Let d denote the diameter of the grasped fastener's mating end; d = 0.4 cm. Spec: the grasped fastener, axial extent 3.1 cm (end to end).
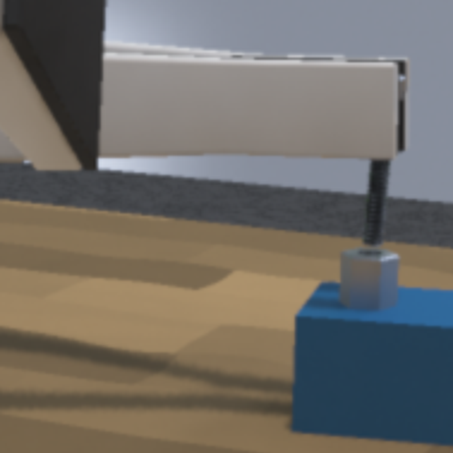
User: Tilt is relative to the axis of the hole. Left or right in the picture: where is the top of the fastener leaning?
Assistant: Right
